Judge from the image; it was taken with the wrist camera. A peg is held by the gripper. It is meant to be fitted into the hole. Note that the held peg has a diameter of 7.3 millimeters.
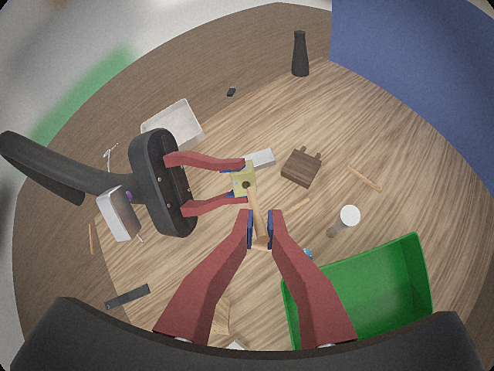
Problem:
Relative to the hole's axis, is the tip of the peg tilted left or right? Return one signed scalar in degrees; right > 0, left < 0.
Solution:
-7
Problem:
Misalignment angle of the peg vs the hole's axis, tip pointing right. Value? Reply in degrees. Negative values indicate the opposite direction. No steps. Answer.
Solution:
-7
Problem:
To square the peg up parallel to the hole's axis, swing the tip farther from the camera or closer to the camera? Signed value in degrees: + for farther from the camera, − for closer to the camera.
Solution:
1
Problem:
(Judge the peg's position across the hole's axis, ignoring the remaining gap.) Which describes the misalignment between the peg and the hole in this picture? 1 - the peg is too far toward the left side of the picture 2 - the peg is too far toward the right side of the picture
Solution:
2
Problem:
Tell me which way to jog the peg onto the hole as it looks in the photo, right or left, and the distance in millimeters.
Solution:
Left, 4 millimeters
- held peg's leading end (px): (250, 190)
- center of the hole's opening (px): (246, 185)
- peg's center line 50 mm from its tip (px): (258, 221)
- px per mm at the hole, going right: 1.0
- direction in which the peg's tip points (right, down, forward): [-0.10, -0.40, 0.91]
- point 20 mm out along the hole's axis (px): (245, 193)
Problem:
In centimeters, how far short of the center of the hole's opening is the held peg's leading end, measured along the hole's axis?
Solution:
Unclear from this far: about 0 to 1.8 cm. A closer look would help.
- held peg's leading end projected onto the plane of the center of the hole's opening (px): (250, 185)
